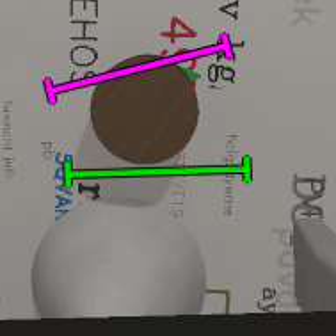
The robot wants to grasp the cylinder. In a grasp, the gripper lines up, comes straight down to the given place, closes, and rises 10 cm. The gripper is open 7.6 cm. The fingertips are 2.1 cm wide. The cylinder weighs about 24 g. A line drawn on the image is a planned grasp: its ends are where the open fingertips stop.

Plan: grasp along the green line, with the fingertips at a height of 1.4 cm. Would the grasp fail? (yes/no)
yes
